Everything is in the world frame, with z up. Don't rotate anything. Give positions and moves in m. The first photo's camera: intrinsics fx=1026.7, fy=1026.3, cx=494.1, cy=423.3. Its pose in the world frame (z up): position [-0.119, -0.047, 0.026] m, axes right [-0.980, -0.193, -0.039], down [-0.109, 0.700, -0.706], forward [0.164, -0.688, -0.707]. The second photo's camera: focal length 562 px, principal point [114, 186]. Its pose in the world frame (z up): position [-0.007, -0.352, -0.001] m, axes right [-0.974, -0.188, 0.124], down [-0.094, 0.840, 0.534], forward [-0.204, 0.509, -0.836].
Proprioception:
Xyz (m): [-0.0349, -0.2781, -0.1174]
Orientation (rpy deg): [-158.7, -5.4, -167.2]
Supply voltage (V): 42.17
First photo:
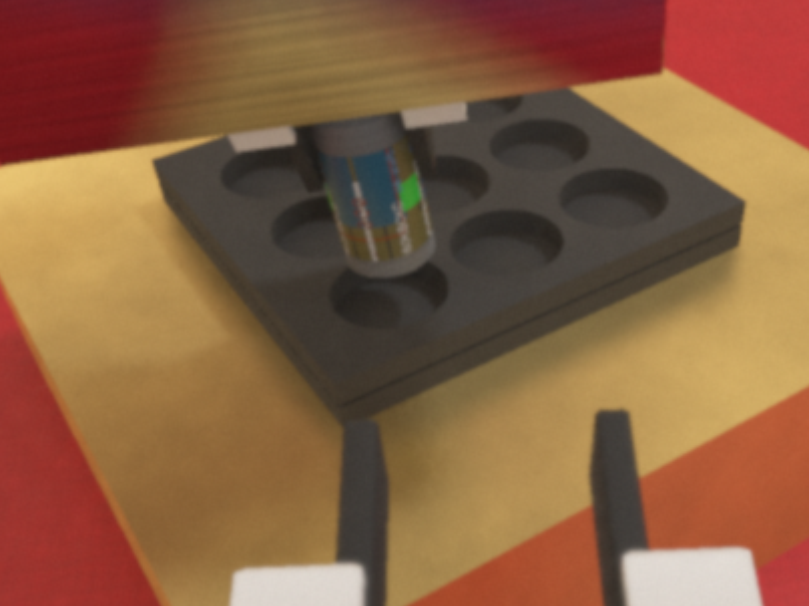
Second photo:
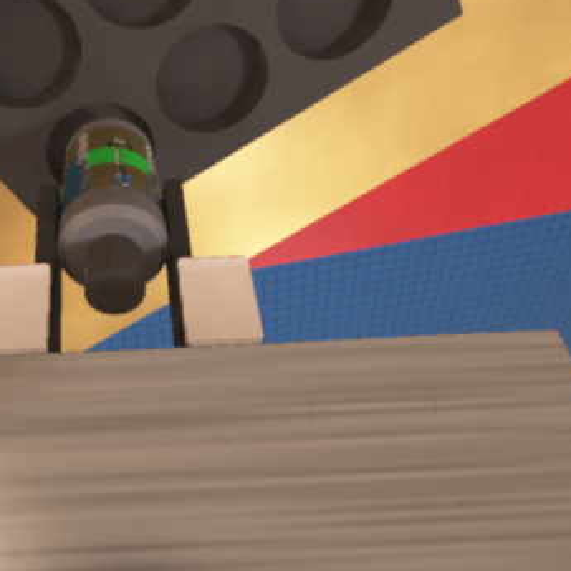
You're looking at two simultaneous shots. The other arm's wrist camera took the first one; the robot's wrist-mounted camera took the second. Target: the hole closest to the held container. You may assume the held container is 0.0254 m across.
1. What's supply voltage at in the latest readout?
42.17 V
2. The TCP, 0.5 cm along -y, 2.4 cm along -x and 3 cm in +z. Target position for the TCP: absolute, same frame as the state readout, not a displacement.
[-0.0589, -0.2831, -0.0874]
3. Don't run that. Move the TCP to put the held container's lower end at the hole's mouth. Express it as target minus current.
[0.0008, 0.0045, -0.0088]
